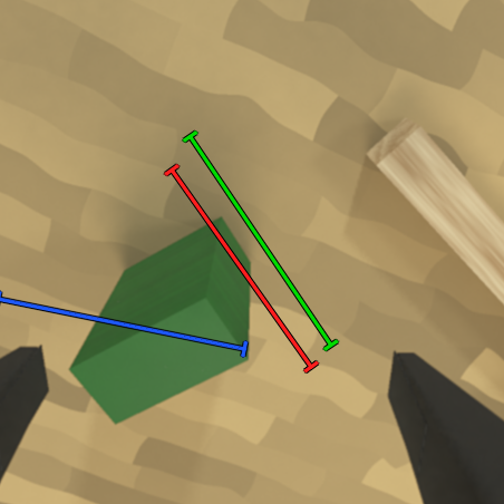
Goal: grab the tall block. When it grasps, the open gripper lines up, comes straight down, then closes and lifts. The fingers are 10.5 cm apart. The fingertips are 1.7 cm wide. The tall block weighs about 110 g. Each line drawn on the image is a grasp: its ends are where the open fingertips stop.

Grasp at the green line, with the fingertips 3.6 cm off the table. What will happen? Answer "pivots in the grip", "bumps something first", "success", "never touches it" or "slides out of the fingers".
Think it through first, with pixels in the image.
Open fingertips: (190, 136) and (331, 345)
Way in: clear.
Between the pads: nothing. They close 0.8 cm to the side of it.
Answer: never touches it
